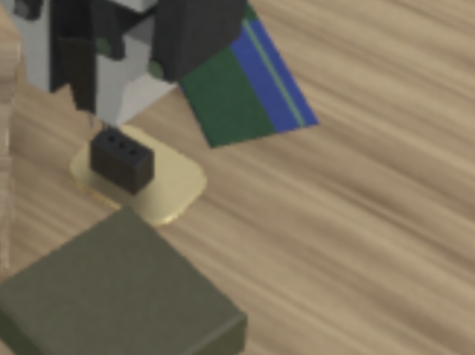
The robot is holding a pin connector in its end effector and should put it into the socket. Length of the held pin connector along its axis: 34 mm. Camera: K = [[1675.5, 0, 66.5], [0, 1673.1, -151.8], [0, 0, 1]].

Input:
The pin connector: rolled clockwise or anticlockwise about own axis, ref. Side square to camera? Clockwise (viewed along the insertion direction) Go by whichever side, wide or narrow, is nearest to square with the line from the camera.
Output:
Clockwise
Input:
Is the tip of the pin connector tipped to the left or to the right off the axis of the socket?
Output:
Right
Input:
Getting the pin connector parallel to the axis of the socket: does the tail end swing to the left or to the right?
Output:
Right
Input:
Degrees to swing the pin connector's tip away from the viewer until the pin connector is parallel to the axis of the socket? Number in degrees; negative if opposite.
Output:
-2
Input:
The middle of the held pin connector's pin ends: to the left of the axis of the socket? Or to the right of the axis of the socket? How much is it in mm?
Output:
4 mm left
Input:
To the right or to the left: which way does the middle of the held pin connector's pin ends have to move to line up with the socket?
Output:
Right
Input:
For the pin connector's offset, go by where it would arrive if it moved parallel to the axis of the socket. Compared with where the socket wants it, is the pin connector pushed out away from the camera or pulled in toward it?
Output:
Pushed out
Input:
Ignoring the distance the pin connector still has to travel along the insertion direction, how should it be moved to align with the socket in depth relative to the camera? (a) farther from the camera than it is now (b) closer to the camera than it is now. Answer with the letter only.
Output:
b
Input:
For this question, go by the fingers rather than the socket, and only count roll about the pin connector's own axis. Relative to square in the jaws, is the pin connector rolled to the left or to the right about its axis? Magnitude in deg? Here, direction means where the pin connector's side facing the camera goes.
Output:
Can't tell exactly from this view: somewhere between 1° right and 30° right. I'd look again from closer, or from another side.
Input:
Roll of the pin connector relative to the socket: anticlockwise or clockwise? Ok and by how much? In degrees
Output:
Unclear from this view: somewhere between 5° clockwise and 25° anticlockwise. I'd look again from closer, or from another side.
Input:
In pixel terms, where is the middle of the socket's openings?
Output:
(121, 144)
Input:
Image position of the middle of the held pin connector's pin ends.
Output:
(105, 127)
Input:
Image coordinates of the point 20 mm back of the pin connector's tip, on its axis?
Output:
(92, 73)
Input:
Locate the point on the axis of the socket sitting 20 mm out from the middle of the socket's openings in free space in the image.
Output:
(122, 87)
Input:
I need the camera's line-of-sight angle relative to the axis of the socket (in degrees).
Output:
44
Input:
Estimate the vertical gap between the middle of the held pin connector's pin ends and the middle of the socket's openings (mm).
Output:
1
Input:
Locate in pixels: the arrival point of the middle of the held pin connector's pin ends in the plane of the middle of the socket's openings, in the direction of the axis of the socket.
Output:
(105, 131)
